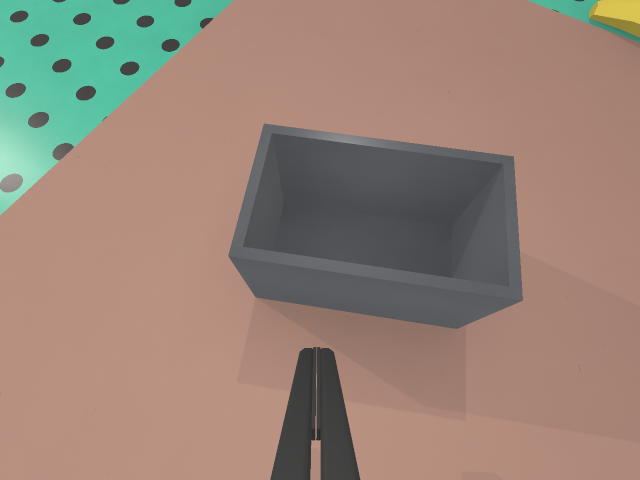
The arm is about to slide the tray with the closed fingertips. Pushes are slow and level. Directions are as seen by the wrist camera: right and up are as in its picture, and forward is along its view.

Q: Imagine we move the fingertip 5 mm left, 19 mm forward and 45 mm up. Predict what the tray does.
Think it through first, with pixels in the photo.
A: The push goes from [316, 352] to [303, 215].
In the photo, it goes mostly up.
The center of mass is at [367, 239]. Projected to the push's height, it's at [376, 213].
The push's line passes left of the center of mass.
Pushing up, left of the center of mass, turns it clockwise.
Answer: It slides, and turns clockwise by about 20° (seen from above).

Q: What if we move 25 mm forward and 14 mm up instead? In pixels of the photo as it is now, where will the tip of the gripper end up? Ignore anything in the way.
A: [317, 295]

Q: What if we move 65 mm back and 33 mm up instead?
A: [312, 258]

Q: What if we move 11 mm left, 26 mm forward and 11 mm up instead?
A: [290, 304]
